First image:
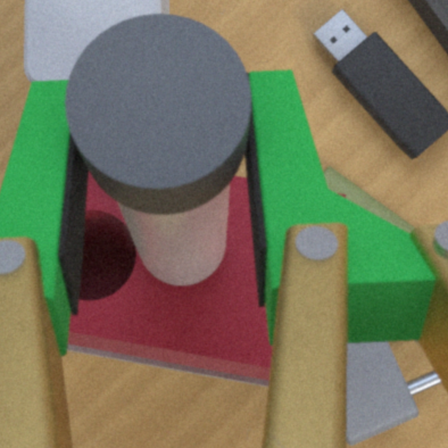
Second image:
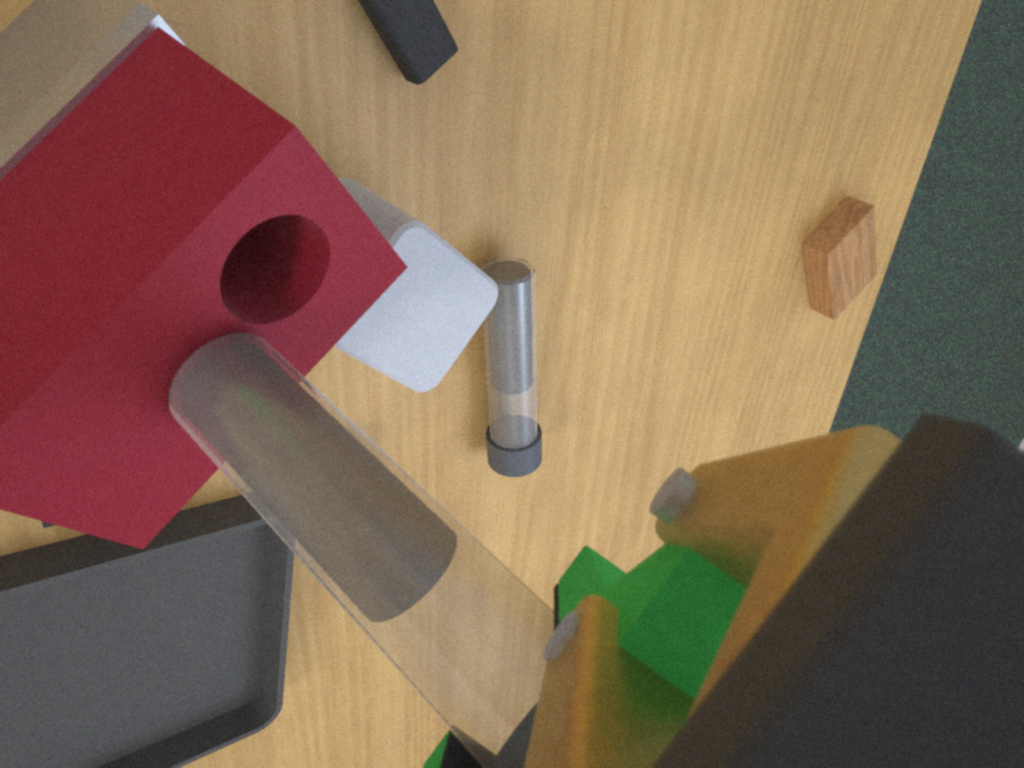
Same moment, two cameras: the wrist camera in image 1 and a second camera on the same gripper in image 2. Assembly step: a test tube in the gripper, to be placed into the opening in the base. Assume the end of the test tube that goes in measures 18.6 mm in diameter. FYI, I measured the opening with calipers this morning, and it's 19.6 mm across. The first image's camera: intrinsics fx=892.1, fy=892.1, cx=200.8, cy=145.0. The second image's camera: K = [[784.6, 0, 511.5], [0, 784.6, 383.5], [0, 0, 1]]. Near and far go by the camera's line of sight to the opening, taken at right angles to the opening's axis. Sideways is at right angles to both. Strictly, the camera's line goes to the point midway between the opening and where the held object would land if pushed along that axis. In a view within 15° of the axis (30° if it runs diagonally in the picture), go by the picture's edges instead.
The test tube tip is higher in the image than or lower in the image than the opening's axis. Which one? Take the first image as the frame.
Higher
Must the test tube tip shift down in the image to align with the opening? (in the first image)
Yes
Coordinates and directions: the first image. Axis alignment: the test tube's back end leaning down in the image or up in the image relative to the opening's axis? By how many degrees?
0°
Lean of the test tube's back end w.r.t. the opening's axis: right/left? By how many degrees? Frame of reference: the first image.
Left, 1°
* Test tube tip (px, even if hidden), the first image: [181, 242]
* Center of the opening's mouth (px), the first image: [90, 254]
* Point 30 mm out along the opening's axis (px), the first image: [71, 224]
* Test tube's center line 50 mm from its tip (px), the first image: [171, 180]
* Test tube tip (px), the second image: [221, 379]
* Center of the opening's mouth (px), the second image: [277, 271]
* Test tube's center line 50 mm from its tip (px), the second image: [422, 585]
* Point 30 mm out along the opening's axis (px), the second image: [394, 375]
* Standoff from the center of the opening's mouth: 2 mm
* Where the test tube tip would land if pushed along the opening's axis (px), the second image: [215, 372]
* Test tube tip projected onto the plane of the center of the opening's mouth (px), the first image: [182, 244]
